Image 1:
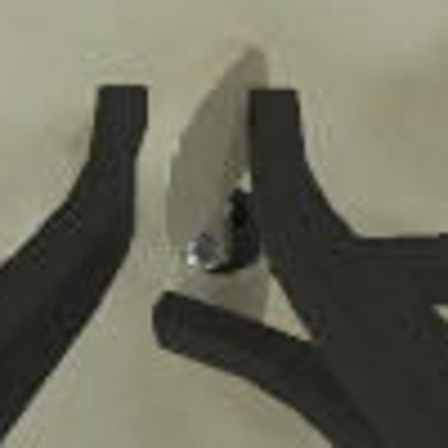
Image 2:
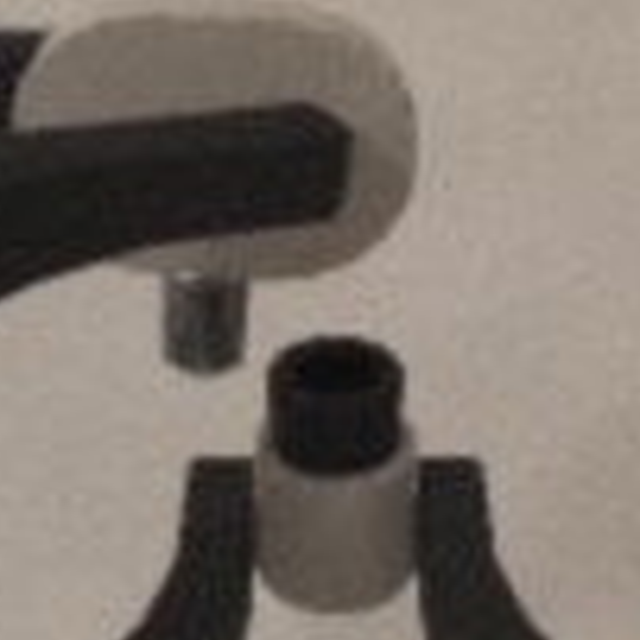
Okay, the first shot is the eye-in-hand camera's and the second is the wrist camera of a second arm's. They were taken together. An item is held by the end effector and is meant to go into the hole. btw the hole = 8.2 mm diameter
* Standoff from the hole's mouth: 3.0 mm
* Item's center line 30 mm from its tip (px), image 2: x=221, y=46
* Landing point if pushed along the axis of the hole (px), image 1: x=204, y=266
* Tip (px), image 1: x=203, y=253

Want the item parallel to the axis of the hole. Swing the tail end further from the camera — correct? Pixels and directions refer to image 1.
No
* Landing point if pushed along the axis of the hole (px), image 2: x=203, y=384
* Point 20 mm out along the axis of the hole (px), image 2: x=335, y=174
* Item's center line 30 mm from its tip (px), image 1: x=206, y=92
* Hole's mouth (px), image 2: x=335, y=367
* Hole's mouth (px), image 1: x=222, y=211

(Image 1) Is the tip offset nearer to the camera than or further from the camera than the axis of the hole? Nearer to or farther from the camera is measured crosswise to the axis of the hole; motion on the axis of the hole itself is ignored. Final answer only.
Nearer

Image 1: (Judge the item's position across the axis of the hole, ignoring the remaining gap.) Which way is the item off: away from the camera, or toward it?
toward
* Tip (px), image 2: x=202, y=356
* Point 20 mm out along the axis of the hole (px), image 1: x=222, y=118

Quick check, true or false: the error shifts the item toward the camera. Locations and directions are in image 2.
True
